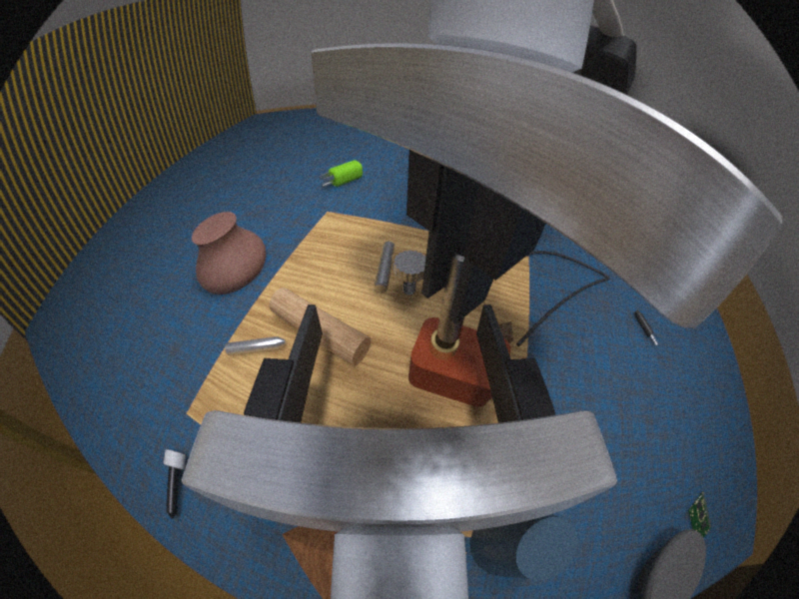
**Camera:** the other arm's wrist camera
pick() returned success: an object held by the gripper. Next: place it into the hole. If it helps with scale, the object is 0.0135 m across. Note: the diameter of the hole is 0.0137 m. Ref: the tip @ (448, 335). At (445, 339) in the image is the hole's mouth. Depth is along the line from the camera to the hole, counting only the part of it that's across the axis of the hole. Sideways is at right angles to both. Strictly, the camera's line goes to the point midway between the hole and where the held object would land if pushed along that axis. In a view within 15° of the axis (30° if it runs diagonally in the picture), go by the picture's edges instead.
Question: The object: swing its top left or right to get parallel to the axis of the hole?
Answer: Right

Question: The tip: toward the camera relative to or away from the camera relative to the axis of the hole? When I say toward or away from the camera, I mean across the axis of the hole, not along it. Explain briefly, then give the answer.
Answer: Tip at (448, 335), hole at (445, 339)
Gap along the axis ≈ 10.6 mm
Pushed straight in, it lands at (445, 343)
Its miss has a component of 4.0 px toward the camera
Scale that way ≈ 1.37 px/mm
Offset = 4.0 / 1.37 = 2.9 mm
Answer: Toward

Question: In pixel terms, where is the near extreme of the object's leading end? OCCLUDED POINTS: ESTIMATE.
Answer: (446, 341)

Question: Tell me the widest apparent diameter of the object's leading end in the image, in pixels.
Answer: 18 px

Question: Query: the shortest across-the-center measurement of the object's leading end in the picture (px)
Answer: 14 px

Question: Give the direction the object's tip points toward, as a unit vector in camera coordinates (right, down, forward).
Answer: [0.00, 0.70, 0.71]

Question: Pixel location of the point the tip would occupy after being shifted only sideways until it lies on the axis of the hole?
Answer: (448, 330)
